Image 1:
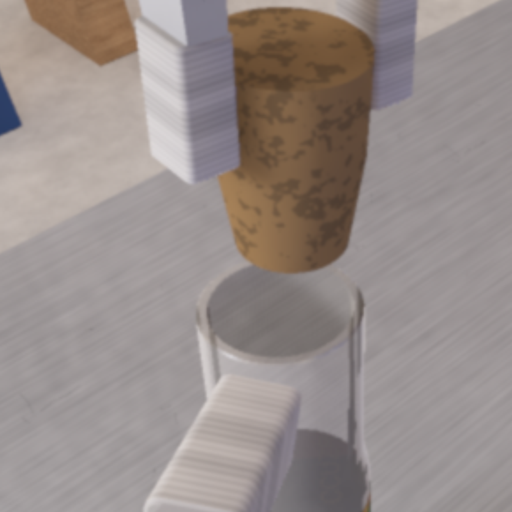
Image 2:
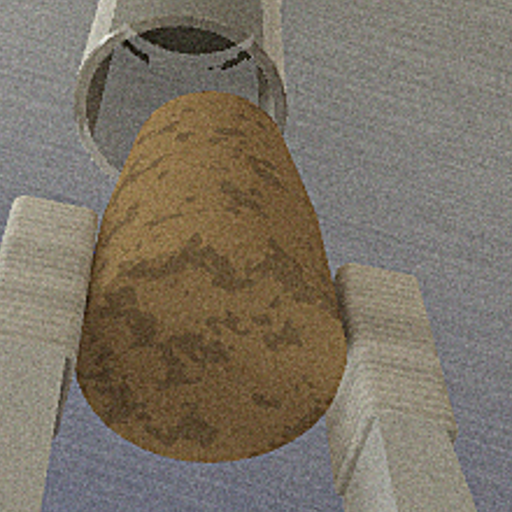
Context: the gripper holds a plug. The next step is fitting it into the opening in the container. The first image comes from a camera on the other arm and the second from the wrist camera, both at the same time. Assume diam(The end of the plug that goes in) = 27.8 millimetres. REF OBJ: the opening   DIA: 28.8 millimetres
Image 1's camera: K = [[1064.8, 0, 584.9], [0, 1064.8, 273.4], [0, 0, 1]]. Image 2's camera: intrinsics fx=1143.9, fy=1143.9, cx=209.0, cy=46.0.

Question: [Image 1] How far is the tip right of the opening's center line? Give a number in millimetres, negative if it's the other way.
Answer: 3.0
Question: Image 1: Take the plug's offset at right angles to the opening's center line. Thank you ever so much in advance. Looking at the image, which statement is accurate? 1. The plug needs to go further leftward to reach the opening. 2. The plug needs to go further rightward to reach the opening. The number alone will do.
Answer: 1
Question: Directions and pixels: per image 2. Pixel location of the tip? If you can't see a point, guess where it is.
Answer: (209, 159)
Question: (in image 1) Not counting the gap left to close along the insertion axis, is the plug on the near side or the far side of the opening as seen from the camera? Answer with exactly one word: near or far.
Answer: far
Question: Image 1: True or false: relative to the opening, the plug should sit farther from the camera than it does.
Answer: False
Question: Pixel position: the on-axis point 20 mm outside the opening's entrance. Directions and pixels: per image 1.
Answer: (276, 229)
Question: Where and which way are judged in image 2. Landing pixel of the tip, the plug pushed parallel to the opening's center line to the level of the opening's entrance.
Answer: (212, 110)
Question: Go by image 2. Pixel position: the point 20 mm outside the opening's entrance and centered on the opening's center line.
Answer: (172, 181)
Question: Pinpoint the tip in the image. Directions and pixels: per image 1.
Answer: (292, 237)
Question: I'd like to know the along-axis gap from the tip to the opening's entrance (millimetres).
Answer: 14.5 mm
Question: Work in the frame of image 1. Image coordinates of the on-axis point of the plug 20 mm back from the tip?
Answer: (290, 153)
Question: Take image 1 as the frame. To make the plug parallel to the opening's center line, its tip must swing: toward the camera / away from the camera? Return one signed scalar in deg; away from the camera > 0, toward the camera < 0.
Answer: 1
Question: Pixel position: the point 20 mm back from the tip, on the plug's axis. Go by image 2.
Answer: (209, 241)
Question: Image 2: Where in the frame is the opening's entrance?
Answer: (179, 112)
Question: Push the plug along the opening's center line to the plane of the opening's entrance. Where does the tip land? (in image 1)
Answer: (295, 292)
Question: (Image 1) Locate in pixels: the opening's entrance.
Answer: (281, 306)
